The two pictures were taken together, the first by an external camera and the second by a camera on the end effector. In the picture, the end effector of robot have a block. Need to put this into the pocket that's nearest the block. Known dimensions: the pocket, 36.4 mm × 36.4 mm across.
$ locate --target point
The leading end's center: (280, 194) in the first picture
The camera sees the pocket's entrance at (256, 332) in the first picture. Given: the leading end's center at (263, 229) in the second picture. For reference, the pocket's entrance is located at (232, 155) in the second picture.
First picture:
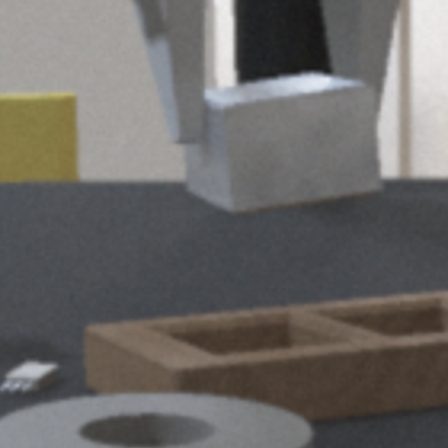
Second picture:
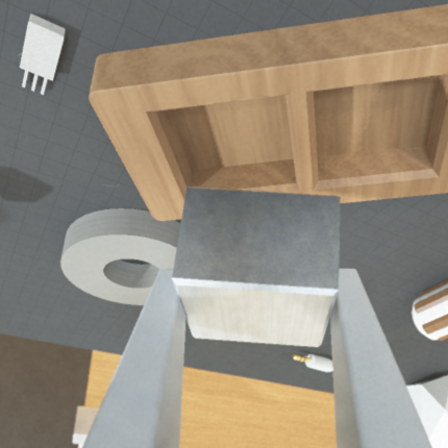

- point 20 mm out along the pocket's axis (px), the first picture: (254, 249)
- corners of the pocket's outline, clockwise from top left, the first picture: (155, 327), (288, 314), (365, 338), (220, 353)
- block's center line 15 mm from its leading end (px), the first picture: (275, 132)
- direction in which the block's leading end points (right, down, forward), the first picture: [0.13, 0.97, 0.20]
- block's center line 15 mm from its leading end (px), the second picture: (258, 280)
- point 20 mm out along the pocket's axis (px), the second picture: (231, 208)
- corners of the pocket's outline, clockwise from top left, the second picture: (155, 116), (286, 99), (296, 187), (189, 198)
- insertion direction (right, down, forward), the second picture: [-0.01, -0.89, 0.45]
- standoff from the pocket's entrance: 32.1 mm
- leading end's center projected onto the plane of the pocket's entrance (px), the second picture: (261, 138)
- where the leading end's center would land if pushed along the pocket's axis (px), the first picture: (282, 325)
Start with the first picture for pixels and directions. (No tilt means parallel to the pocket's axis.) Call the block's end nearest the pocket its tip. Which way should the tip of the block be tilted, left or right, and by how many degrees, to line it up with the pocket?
Left, 3.8 degrees
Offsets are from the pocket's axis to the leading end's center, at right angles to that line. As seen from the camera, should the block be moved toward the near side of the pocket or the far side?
near
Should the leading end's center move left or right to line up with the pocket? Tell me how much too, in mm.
6.3 mm left
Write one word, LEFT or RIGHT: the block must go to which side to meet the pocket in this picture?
LEFT
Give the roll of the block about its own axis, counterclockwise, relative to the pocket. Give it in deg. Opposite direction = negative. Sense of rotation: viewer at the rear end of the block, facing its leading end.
-8.0
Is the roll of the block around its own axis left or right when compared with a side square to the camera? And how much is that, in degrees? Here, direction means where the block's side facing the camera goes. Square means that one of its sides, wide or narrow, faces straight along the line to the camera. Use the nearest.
19.2° right
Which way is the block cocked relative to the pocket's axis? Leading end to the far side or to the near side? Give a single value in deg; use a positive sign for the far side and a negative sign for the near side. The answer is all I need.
4.9
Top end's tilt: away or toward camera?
toward
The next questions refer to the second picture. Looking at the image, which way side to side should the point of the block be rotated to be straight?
Left
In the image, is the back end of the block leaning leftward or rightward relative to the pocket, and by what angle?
Leftward, 5.1°
